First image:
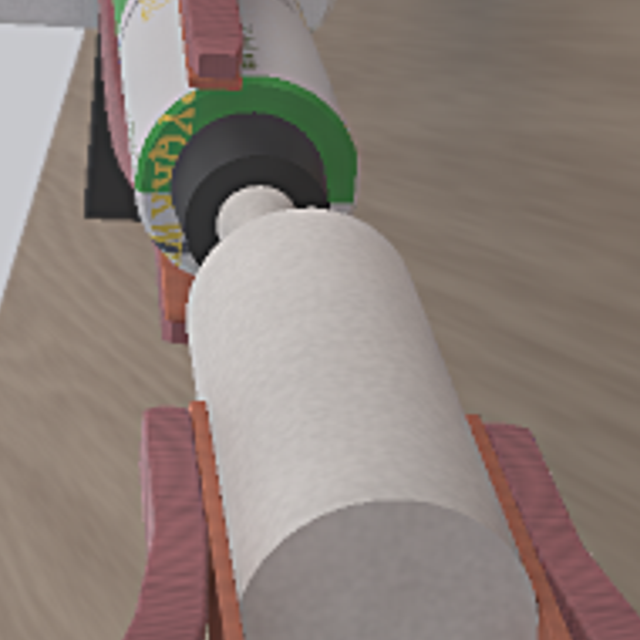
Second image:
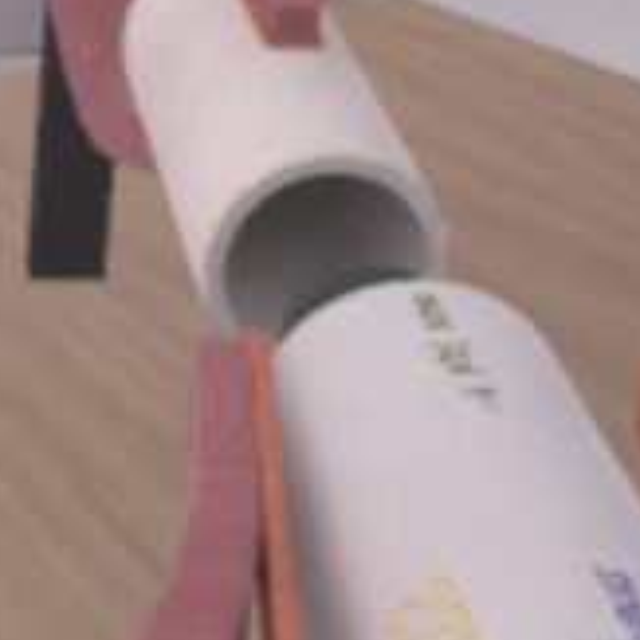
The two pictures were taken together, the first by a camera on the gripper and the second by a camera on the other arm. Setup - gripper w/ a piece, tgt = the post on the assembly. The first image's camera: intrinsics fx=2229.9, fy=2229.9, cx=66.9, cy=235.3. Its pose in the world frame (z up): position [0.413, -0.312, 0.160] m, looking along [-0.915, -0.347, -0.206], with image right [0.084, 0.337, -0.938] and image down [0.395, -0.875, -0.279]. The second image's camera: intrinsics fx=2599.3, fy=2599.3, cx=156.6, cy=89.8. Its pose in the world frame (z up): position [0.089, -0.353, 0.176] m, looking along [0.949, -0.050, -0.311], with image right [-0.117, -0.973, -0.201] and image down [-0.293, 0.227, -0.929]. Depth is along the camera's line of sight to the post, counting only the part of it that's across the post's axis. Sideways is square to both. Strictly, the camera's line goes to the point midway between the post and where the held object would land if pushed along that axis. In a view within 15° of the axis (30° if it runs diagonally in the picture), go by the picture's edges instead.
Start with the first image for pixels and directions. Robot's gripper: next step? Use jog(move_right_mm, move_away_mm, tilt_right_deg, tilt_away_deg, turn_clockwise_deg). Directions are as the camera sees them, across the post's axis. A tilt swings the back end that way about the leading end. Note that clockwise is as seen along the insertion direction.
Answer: jog(-1.6, -1.3, 0, 0, 0)
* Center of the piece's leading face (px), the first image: (300,313)
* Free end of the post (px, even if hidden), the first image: (264,251)
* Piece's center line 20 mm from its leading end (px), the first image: (331,429)
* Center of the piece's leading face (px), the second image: (327,270)
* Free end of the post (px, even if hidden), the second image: (350,312)
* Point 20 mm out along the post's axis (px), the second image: (295,192)
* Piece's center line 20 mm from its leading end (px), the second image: (278,160)
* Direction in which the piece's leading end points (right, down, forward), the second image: [0.13, 0.36, -0.92]
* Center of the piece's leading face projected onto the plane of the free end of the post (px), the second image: (358,339)
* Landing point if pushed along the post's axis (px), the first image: (286,261)
